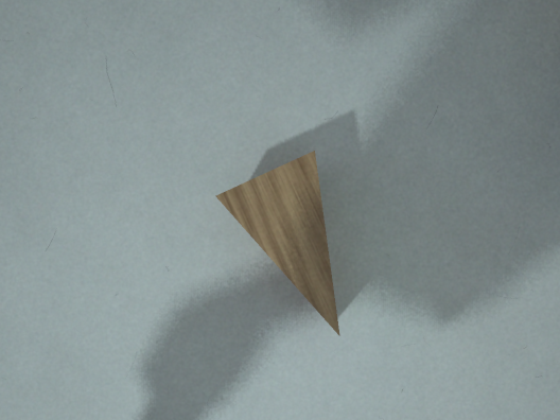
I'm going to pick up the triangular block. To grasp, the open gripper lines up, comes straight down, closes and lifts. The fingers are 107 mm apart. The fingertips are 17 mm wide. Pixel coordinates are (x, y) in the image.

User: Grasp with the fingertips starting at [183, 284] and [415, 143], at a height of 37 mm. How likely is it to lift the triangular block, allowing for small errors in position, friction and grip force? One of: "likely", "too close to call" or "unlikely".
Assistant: too close to call
